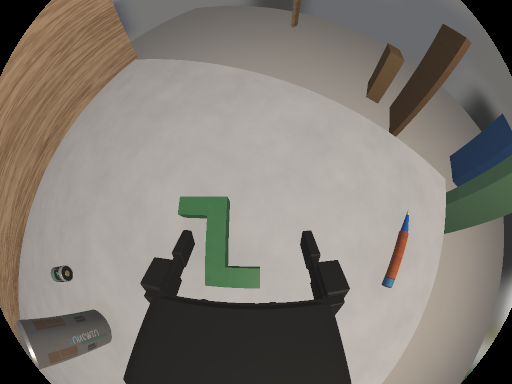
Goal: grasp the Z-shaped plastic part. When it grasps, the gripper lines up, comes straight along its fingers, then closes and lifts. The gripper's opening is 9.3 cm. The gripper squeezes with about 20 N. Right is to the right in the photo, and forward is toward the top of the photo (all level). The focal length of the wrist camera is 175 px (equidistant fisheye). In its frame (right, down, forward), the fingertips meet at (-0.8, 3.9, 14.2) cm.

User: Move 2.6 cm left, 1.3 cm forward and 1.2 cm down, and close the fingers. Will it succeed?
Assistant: Yes.

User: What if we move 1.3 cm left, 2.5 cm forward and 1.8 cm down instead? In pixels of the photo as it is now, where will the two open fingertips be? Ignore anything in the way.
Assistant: (189, 213) and (282, 213)
